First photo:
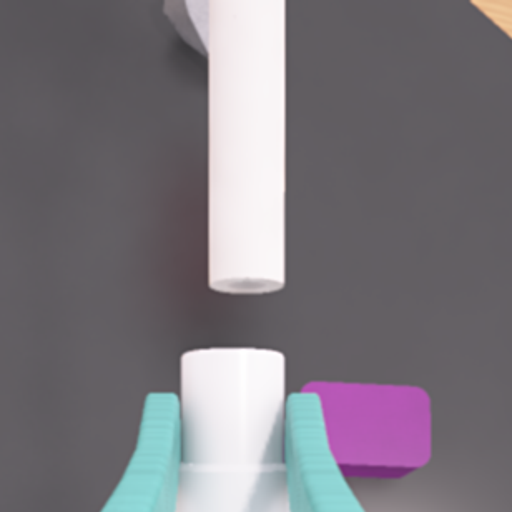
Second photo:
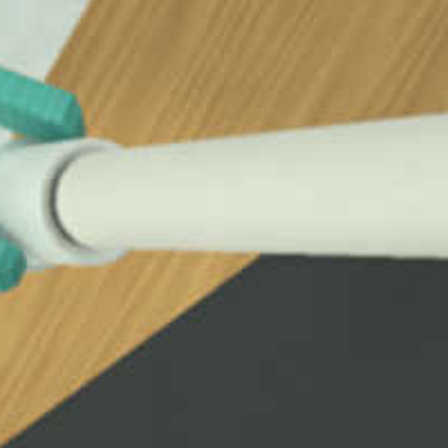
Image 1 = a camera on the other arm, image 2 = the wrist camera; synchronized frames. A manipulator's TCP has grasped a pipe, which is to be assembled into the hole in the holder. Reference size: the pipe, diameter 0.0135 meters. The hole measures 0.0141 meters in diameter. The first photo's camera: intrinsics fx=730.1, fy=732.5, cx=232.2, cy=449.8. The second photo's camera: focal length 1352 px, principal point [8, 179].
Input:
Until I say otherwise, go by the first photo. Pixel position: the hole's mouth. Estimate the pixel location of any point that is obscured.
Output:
[232, 355]

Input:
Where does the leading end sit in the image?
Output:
[246, 285]

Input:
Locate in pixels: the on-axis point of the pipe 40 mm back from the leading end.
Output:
[246, 64]

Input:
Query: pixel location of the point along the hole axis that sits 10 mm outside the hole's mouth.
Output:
[232, 302]

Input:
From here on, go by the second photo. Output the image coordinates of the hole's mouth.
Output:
[95, 201]

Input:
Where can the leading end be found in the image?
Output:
[99, 200]

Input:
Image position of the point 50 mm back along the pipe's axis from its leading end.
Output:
[324, 190]

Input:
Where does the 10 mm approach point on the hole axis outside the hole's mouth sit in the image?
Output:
[128, 200]

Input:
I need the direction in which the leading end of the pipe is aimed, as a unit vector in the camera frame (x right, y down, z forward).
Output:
[-0.42, 0.03, 0.91]

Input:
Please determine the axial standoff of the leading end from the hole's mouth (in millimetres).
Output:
12.1 mm

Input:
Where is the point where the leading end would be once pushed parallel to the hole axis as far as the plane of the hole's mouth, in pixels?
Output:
[61, 201]

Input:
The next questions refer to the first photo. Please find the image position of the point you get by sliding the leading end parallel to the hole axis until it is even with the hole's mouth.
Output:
[246, 351]

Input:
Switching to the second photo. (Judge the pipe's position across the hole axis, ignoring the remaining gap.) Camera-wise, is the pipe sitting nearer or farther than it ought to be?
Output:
nearer

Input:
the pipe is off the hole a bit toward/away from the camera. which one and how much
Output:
toward, 5.7 mm

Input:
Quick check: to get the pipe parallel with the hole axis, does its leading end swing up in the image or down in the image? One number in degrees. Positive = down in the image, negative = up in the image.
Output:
0

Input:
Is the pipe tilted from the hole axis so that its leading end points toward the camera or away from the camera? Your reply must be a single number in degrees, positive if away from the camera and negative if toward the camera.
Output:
0

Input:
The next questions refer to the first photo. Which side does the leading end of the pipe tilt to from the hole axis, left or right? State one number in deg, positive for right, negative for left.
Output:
0
